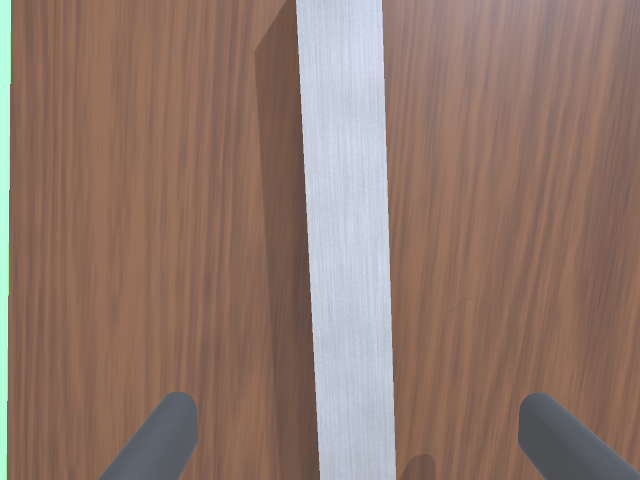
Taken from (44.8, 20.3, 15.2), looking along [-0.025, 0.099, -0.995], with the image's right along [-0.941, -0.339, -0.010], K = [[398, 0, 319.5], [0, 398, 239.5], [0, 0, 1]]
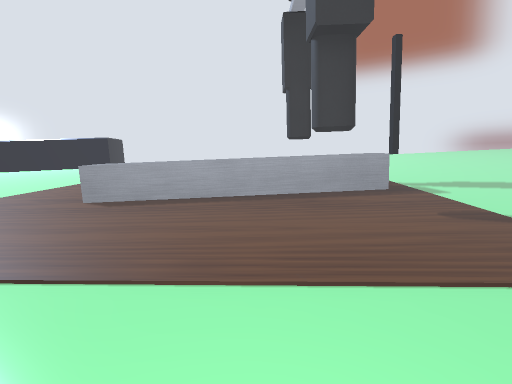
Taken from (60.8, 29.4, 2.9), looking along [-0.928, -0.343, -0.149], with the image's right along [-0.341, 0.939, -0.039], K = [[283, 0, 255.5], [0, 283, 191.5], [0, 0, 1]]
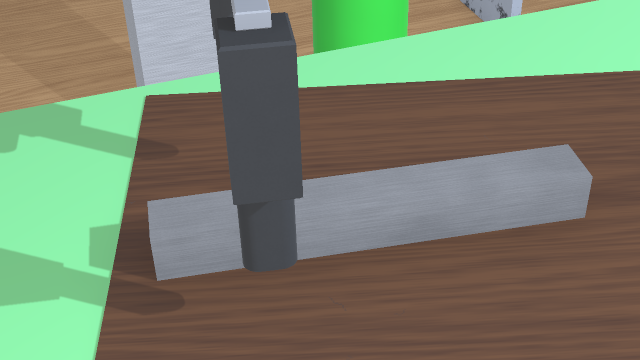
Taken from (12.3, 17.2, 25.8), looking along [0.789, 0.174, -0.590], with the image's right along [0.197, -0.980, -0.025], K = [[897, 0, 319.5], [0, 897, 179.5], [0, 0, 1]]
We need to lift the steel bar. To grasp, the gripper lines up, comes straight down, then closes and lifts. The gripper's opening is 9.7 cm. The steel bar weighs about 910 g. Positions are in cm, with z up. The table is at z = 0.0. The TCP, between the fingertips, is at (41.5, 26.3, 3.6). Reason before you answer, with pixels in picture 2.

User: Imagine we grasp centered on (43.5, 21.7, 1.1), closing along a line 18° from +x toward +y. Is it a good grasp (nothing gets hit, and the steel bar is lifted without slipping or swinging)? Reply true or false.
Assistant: Open fingertips: (227, 186) and (242, 171)
Their height above the table: 1.1 cm
Way in: clear.
The fingers overlap it by 1.2 cm from their tips.
Width at the pads: 2.6 cm
Once gripped, the pads press on it about 5° from head-on.
Weight: about 910 g
Center of mass: (238, 176), 0.1 cm horizontally from the middle of where it's gripped
The pads can hold that.
Answer: true
